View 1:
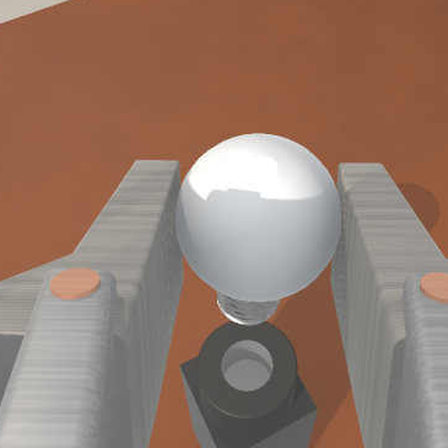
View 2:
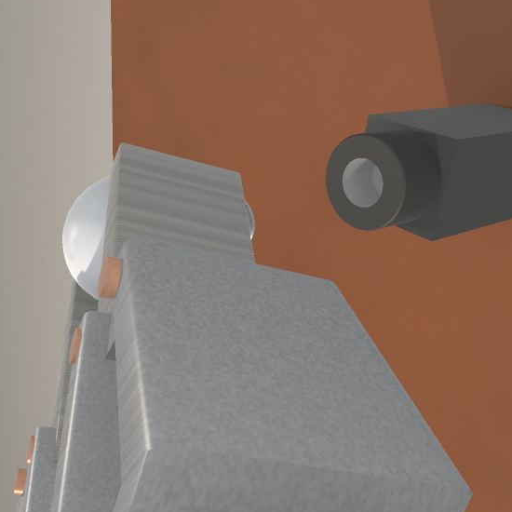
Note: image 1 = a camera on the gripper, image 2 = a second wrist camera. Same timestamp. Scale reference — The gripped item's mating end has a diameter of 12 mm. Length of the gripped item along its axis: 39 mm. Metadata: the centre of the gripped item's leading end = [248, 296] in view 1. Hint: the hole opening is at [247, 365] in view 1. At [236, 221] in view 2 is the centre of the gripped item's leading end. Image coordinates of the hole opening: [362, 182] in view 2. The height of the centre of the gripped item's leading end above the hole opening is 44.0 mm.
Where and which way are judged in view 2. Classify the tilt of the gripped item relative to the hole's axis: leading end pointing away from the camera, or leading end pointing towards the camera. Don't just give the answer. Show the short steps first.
If it were straight, the gripped item would be seen about 52° from end-on
It's seen about 48° from end-on
Its tail end leans 52 - 48 = 4° towards the camera, so its leading end points away from the camera
Answer: away

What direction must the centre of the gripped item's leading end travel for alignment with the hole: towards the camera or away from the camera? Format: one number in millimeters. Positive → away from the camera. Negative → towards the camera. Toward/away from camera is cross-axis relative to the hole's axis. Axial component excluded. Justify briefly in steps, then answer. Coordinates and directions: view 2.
View 2: leading end at [236, 221], hole at [362, 182]
View 1: leading end at [248, 296], hole at [247, 365]
Let g be the gap along the axis, d the offset away from view 2's camera, and s the offset downward in view 2
s ≈ 3.4 mm
In view 2 it looks 26.2 mm out along the axis: 0.64 g + 0.77 d - 0.01 s = 26.2
In view 1 it looks 0.2 mm across the axis (right is positive): -0.81 d - 0.58 s = 0.2
Solving: g = 44.2 mm, d = -2.7 mm
Answer: 2.7

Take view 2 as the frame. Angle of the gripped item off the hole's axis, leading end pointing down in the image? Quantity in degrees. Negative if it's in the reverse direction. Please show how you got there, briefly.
Leading end at [236, 221]
30 mm back along its center line: [116, 242]
If it were straight, that would be at [112, 246]
The difference has a component of 3.1 px up in the image
At about 5.37 px/mm, that's 3.1 / 5.37 = 0.6 mm
Its tail end leans asin(0.6 / 30) = 1° that way, so its leading end points down in the image
Answer: 1

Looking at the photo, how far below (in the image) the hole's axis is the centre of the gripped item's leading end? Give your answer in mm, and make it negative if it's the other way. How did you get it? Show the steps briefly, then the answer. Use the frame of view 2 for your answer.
Leading end at [236, 221], hole at [362, 182]
Gap along the axis ≈ 44.0 mm
Pushed straight in, it lands at [372, 194]
Its miss has a component of 13.5 px down in the image
Scale that way ≈ 3.96 px/mm
Offset = 13.5 / 3.96 = 3.4 mm
Answer: 3.4
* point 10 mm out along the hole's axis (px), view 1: [247, 348]
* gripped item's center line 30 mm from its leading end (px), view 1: [259, 205]
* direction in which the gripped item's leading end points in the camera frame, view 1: [-0.07, 0.64, 0.77]
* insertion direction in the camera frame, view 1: [-0.02, 0.65, 0.76]
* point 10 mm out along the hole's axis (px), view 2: [334, 187]
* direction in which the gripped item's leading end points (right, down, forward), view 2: [0.81, -0.13, 0.57]
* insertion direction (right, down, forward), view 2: [0.84, -0.16, 0.52]
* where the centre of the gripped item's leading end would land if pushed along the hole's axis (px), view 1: [247, 382]

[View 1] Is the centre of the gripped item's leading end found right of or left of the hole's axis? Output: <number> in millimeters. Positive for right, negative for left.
0.2
